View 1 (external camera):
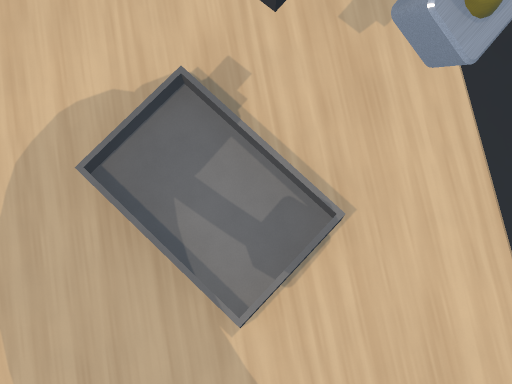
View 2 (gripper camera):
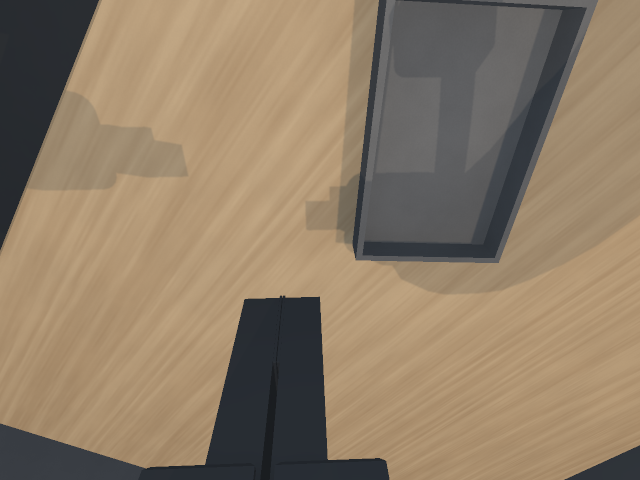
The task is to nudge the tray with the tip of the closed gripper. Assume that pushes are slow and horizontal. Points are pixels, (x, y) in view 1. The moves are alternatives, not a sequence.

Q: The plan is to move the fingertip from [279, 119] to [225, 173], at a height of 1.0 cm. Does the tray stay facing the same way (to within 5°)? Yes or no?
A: Yes

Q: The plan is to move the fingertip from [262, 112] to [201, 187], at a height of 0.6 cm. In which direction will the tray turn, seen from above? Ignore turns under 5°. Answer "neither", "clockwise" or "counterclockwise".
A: counterclockwise

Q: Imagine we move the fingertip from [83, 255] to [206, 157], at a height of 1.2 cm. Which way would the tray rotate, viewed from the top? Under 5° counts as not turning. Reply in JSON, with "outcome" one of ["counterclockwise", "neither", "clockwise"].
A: {"outcome": "clockwise"}

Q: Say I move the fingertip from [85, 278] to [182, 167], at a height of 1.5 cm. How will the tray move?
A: It slides, and turns clockwise by about 25° (seen from above).

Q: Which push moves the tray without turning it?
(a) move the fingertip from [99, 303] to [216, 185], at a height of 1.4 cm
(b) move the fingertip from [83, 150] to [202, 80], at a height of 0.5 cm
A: (a)

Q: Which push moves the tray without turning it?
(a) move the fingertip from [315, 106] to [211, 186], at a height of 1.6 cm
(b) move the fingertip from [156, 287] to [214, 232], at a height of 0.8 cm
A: (a)

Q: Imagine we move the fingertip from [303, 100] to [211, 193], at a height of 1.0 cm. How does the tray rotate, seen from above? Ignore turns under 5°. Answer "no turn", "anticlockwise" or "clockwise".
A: no turn

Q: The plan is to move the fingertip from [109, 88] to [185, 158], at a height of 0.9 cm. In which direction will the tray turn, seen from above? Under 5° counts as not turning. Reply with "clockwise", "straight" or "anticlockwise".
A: straight

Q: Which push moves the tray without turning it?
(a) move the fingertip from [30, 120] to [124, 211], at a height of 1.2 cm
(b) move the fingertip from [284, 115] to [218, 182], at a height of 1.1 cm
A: (b)

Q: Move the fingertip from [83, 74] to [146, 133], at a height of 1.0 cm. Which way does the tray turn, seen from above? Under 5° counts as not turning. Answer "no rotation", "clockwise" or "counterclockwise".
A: no rotation
